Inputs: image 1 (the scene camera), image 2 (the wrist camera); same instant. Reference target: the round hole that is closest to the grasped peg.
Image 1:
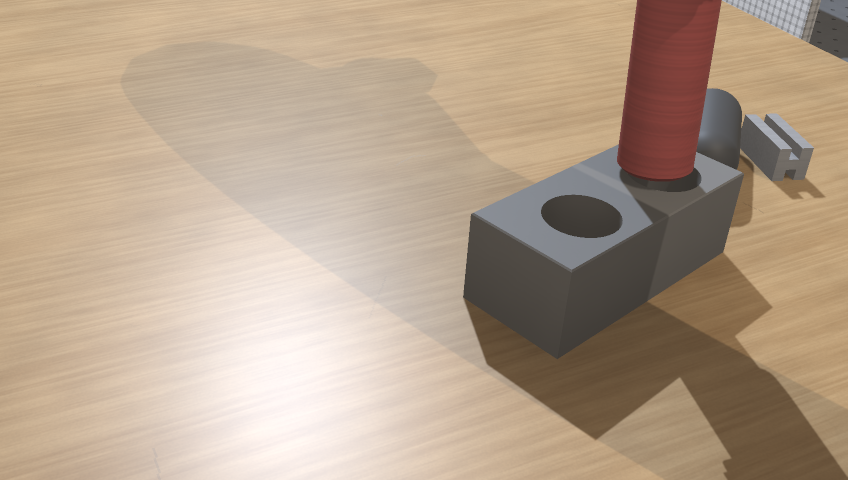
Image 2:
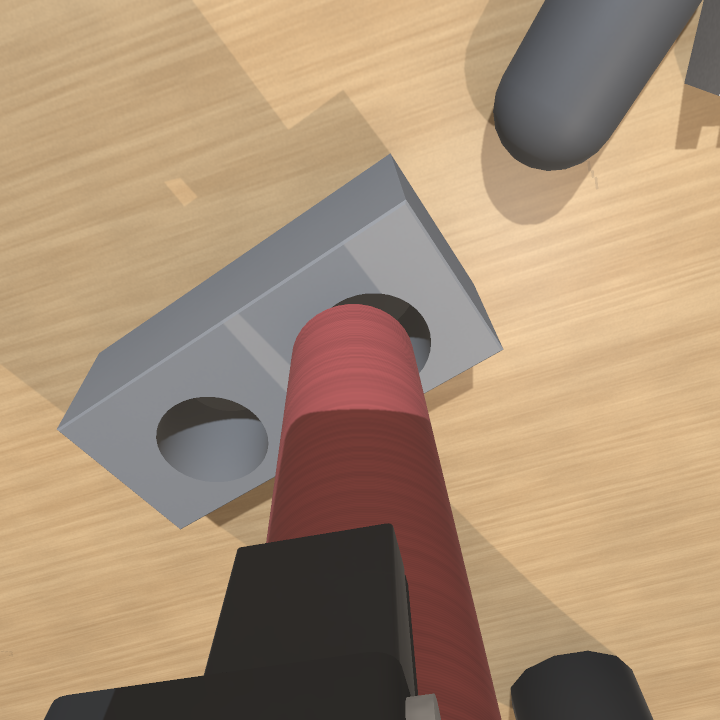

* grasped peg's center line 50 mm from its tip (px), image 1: (672, 42)
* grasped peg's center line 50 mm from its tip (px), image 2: (359, 490)
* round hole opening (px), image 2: (371, 347)
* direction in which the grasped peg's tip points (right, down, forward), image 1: [-0.02, 0.88, 0.48]
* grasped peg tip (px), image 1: (654, 167)
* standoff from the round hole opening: 2.9 mm

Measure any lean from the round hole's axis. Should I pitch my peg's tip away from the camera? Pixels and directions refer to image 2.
No.

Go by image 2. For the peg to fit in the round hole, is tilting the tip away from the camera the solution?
No
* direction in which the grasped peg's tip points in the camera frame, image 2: [-0.03, -0.46, 0.89]
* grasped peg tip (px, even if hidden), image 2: (352, 356)
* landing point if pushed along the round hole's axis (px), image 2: (352, 350)
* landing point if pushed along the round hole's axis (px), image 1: (652, 174)
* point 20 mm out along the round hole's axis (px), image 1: (673, 126)
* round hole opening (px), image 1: (663, 172)
